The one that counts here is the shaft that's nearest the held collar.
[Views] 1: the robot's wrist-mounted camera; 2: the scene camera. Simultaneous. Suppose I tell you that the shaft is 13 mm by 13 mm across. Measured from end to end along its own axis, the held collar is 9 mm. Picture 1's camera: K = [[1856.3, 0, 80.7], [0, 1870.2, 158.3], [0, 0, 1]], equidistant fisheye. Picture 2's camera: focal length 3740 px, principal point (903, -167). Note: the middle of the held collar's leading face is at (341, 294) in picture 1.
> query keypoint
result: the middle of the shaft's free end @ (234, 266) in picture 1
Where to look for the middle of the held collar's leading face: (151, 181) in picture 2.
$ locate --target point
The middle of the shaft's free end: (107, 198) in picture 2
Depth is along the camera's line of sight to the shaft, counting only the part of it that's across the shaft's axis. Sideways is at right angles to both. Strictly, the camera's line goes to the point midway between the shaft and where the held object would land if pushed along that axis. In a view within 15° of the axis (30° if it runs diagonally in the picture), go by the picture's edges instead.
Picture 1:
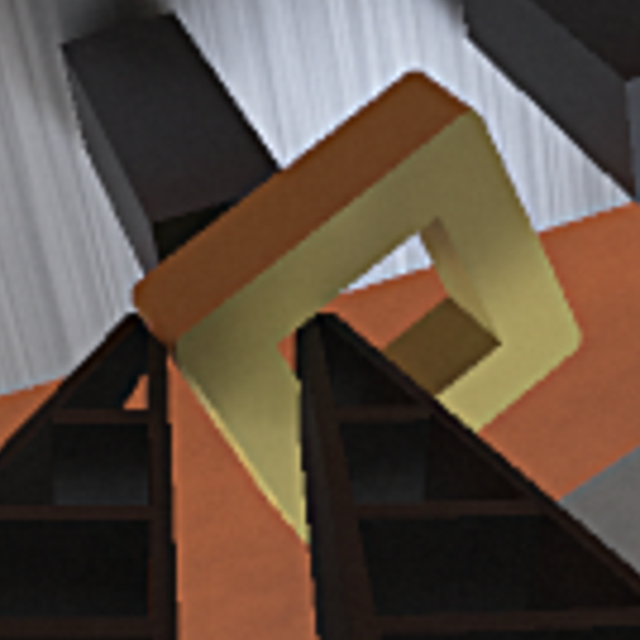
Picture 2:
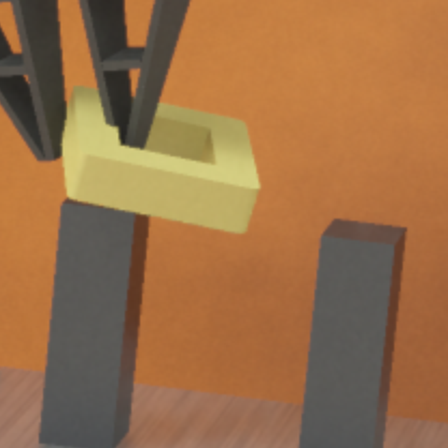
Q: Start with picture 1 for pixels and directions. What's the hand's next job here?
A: Swing the held collar's back end 10 degrees left and 9 degrees toward the camera, pivoting on its leading end. Roll it 18 degrees clockwise, as seen from its back end. Shift the held collar 7 mm left and 5 mm toward the camera. Then guide it straight on.
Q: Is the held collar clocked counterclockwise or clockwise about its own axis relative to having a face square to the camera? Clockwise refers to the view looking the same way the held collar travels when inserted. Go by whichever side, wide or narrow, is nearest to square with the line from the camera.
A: clockwise
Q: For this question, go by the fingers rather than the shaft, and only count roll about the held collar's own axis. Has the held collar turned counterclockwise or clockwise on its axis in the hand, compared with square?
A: counterclockwise
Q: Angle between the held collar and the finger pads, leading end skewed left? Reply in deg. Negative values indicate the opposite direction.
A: +25
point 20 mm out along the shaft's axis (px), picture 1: (299, 382)
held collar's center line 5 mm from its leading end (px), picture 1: (371, 322)
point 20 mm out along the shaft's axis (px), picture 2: (117, 88)
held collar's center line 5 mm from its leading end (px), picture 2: (159, 155)
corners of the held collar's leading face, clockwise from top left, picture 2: (59, 128), (231, 164), (246, 236), (66, 199)
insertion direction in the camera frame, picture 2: [-0.12, 0.98, 0.13]
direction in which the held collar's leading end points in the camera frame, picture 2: [-0.32, 0.92, 0.23]
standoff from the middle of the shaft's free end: 5 mm
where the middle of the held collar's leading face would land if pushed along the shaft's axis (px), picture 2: (148, 208)
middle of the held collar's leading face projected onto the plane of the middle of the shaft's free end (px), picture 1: (325, 268)
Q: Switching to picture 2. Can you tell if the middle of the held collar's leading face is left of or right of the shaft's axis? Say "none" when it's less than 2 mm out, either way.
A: right
